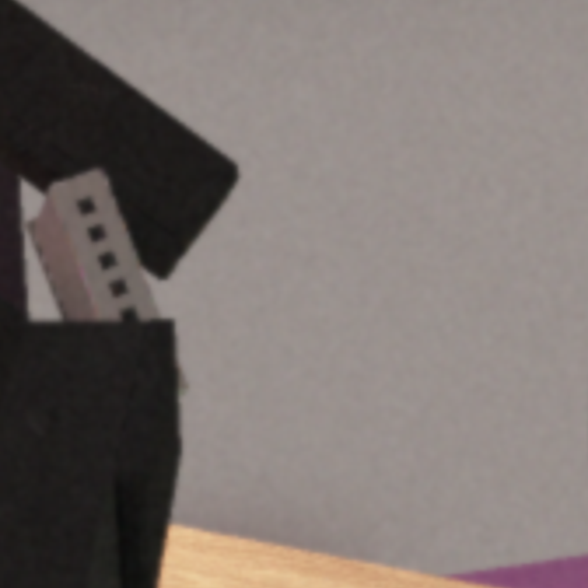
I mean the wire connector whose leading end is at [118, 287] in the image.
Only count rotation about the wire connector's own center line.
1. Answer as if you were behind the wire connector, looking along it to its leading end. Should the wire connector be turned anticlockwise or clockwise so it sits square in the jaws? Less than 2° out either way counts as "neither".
clockwise

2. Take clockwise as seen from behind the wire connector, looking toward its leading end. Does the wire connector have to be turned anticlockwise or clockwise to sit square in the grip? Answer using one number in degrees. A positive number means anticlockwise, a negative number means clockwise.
-32

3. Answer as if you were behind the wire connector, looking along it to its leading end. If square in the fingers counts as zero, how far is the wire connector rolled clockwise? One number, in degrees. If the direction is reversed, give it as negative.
-32

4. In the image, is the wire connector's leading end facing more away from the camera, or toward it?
toward
